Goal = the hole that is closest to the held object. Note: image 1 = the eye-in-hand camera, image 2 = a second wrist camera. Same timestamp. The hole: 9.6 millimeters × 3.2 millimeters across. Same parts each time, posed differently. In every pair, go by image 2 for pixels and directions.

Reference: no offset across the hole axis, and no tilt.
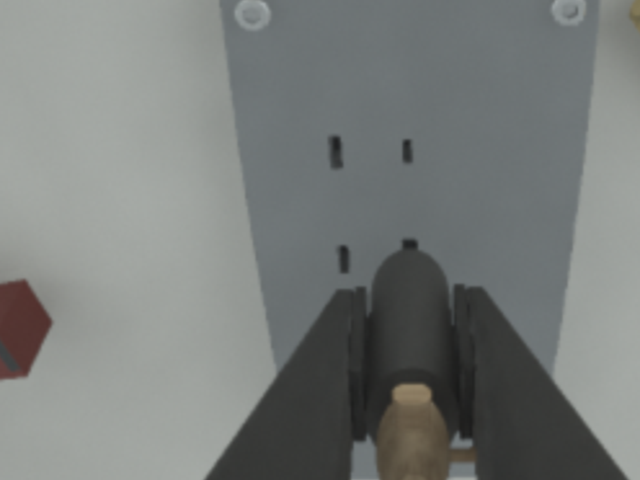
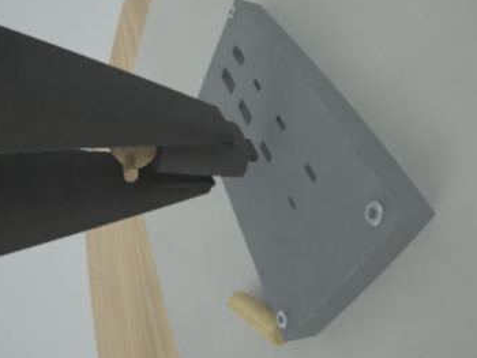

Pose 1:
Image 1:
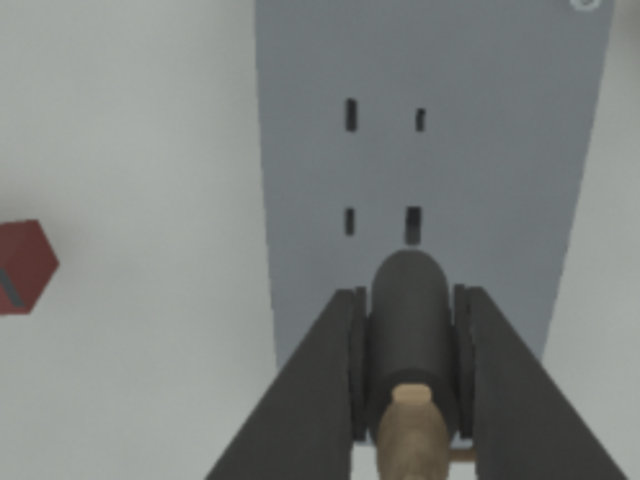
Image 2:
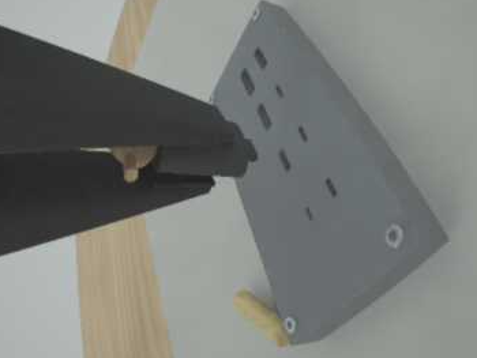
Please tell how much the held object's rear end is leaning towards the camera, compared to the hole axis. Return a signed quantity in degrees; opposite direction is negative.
-2
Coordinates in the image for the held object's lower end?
[253, 150]
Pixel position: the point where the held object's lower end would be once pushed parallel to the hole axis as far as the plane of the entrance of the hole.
[282, 155]
